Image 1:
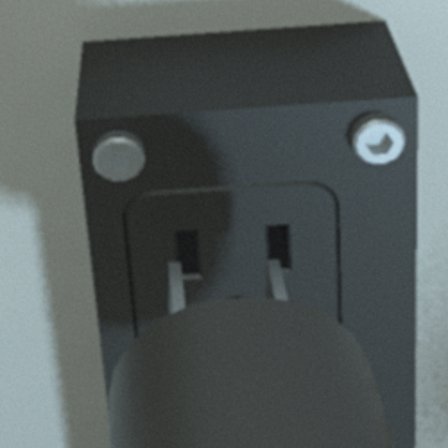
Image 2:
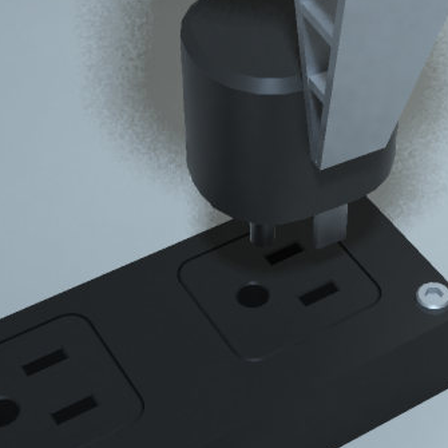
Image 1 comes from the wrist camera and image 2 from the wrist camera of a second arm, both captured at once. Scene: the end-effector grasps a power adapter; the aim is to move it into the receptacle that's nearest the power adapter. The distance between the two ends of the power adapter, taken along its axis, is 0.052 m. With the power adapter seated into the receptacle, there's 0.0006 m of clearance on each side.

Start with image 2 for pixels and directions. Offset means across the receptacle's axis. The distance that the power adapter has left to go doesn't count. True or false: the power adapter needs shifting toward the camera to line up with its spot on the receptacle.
True
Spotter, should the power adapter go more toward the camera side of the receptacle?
Yes
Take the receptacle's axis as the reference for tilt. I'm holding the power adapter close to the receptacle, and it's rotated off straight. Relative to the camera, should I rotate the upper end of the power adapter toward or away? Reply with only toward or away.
away
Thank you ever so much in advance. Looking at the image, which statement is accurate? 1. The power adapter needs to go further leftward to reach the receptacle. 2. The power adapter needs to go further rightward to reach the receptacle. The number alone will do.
1
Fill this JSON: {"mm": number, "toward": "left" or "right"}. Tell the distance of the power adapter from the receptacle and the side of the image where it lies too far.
{"mm": 2.3, "toward": "right"}
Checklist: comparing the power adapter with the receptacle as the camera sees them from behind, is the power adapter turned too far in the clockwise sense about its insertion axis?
Yes
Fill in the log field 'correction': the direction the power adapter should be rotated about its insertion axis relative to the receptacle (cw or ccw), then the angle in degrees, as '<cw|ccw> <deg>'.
ccw 5
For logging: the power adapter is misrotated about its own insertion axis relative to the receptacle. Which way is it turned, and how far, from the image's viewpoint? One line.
clockwise 5 degrees
